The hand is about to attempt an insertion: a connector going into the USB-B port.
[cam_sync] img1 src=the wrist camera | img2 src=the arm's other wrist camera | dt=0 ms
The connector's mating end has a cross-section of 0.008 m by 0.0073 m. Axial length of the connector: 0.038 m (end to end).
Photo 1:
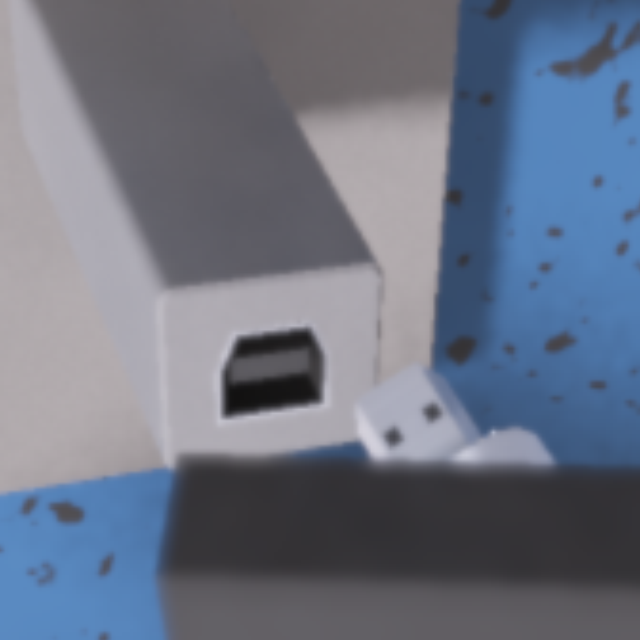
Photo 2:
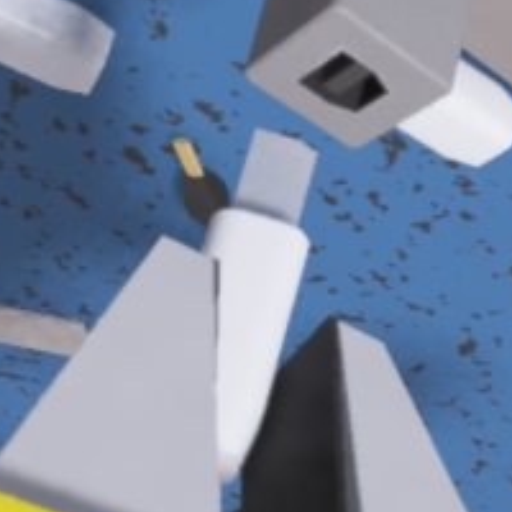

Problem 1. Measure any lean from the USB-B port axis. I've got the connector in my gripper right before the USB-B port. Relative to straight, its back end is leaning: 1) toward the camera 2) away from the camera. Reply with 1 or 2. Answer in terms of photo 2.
2
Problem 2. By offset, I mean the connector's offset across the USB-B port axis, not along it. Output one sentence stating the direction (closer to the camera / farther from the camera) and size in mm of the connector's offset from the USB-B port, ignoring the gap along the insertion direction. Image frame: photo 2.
The connector is 7 mm farther from the camera.
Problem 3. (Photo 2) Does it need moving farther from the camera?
No.
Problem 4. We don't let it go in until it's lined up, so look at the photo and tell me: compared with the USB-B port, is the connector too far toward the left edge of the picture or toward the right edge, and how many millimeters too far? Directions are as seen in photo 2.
Toward the left edge, 5 mm
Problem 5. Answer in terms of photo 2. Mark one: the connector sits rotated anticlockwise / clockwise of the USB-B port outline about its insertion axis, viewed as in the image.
anticlockwise
